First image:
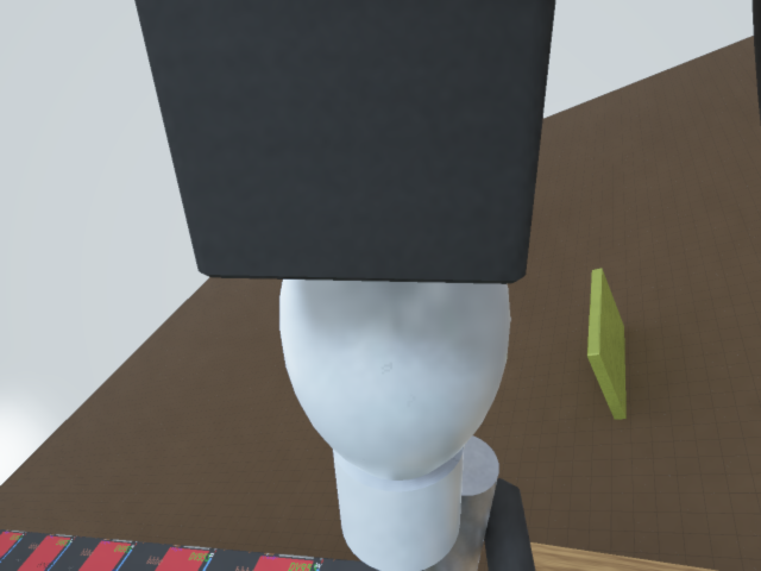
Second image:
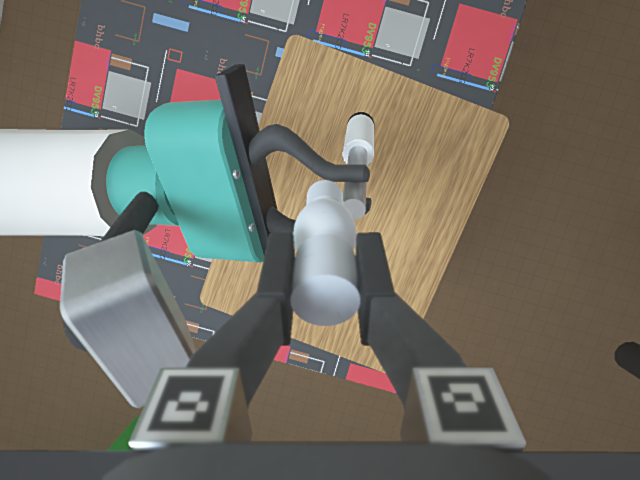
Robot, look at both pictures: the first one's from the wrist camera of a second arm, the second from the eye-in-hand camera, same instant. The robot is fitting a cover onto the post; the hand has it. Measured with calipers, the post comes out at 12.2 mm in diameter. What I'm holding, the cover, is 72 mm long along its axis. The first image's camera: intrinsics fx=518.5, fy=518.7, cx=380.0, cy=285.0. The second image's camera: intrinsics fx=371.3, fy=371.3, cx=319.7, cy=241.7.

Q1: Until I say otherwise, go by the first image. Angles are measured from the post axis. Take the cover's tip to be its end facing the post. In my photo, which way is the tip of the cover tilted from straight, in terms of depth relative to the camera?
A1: Toward the camera
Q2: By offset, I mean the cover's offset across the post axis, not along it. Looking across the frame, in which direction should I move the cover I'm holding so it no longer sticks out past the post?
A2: To the right.
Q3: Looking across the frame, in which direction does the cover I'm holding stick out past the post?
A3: To the left.
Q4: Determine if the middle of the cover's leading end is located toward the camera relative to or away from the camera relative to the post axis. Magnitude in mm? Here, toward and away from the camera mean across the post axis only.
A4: Toward, 14.1 mm
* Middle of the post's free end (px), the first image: (462, 462)
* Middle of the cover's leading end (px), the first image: (400, 517)
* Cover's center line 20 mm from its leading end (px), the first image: (397, 412)
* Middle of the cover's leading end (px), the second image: (324, 196)
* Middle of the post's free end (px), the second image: (353, 209)
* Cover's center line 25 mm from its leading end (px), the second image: (325, 223)
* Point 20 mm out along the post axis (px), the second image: (351, 233)
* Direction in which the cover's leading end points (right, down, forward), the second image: [0.01, -0.56, 0.83]
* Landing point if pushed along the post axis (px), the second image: (325, 191)
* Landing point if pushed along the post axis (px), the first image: (399, 534)
